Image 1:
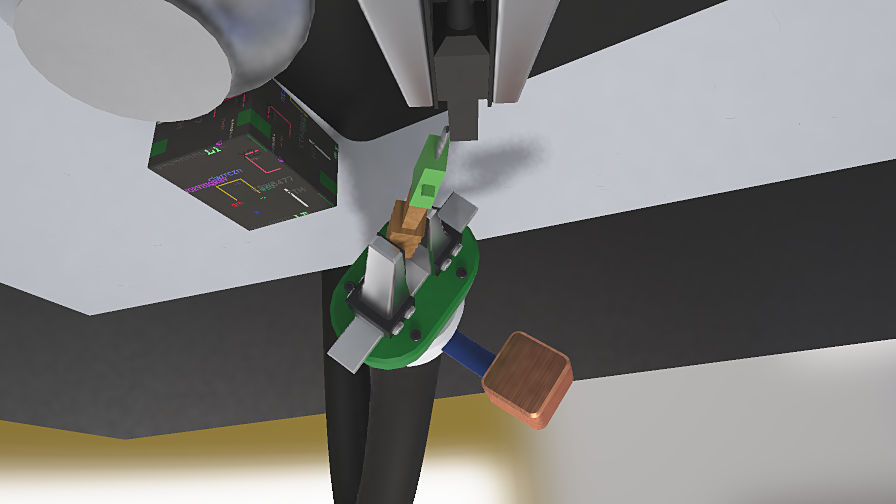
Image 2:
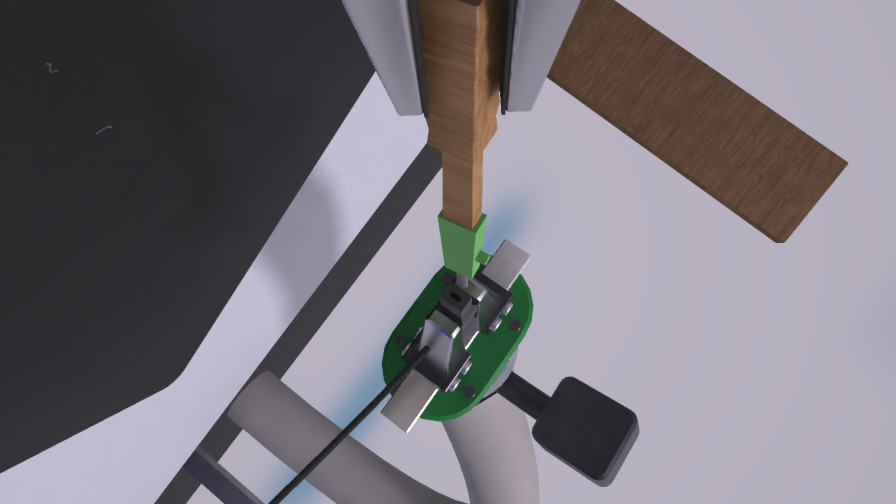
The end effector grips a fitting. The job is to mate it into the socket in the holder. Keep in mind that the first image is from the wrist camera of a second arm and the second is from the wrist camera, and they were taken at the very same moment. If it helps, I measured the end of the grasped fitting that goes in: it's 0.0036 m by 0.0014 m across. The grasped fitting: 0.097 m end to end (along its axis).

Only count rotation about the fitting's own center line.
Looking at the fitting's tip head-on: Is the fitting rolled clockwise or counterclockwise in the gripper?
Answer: counterclockwise
